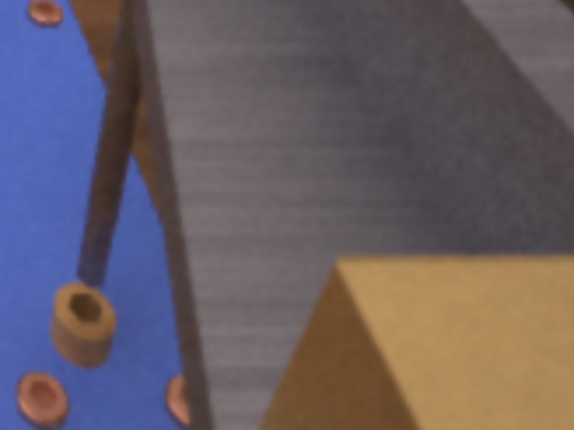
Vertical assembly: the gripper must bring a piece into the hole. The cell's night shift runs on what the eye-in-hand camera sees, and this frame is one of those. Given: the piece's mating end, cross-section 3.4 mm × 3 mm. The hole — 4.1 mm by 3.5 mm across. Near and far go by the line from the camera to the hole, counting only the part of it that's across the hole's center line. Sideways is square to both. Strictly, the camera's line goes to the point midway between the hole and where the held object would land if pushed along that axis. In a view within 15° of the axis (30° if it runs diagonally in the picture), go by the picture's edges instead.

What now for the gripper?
It's lined up and straight, so push it straight in.

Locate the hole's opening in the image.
(85, 307)

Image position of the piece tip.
(90, 276)

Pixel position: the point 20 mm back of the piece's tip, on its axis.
(114, 145)

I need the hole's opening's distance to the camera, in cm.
15.1 cm

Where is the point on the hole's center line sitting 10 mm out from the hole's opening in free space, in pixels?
(95, 246)

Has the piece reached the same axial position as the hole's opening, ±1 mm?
no

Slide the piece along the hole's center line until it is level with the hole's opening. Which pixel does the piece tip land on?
(85, 307)

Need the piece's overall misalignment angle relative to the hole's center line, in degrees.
0
